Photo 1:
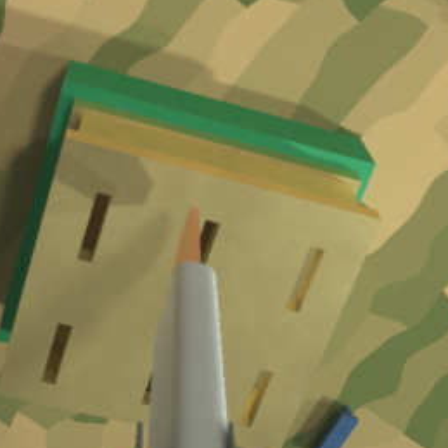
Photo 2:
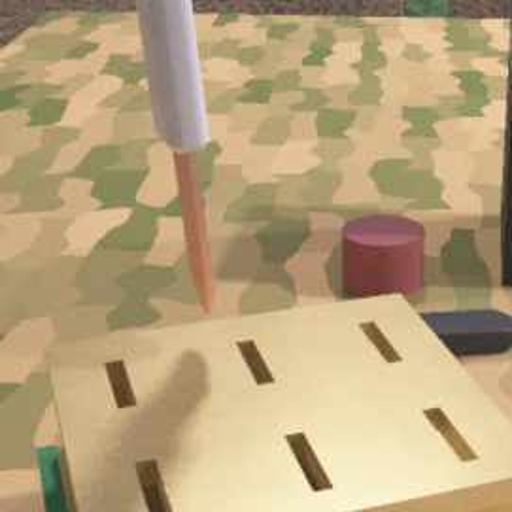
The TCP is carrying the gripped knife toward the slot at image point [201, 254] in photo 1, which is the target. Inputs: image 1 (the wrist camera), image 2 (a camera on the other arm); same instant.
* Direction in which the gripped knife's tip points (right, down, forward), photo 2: [0.07, 0.94, 0.34]
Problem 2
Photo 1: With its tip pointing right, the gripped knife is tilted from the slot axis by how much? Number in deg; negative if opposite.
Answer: 1
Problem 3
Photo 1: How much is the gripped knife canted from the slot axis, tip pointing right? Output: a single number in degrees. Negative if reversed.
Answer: 1
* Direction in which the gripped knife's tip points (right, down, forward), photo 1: [0.00, -0.28, 0.96]
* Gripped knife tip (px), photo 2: [206, 310]
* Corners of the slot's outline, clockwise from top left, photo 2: [235, 342], [252, 339], [276, 382], [257, 385]
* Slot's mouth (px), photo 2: [255, 361]
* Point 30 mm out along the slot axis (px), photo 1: [207, 313]
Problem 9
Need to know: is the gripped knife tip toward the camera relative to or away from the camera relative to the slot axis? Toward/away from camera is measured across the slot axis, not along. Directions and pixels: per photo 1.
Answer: Toward
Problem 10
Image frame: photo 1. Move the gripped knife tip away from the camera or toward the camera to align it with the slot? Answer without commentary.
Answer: Away
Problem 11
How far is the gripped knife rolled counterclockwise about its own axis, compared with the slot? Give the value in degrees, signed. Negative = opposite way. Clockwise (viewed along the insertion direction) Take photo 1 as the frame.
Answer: 1
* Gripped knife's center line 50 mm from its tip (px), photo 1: [184, 319]
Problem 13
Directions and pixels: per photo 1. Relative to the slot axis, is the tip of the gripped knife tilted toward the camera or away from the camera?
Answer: Away
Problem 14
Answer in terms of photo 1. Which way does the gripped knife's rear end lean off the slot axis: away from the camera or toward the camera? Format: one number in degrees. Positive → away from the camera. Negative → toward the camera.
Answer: -6
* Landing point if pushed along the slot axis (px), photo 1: [183, 212]
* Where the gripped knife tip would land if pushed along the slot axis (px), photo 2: [208, 346]
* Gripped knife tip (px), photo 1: [184, 229]
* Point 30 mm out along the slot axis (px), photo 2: [250, 250]
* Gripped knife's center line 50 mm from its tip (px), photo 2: [178, 114]
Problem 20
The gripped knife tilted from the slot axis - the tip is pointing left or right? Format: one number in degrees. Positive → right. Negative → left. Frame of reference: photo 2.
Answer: 4
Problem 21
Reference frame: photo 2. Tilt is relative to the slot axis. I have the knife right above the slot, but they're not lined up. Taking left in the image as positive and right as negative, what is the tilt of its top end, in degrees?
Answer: 4°
